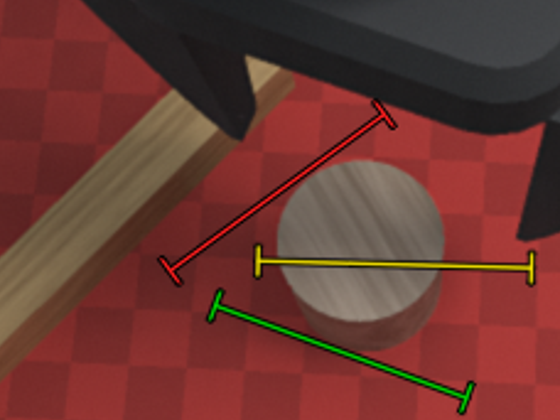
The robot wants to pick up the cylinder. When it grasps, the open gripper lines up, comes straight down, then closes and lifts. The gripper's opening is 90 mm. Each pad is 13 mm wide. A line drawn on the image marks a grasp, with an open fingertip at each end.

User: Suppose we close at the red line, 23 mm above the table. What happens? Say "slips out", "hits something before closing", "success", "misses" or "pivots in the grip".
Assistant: misses
